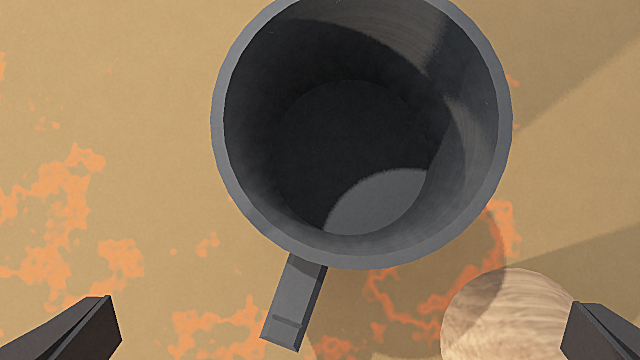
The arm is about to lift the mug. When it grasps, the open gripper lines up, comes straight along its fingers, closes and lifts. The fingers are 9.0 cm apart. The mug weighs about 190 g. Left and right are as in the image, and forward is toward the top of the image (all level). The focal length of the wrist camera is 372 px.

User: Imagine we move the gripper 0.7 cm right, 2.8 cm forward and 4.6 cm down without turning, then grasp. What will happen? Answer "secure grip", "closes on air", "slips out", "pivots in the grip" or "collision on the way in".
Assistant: secure grip
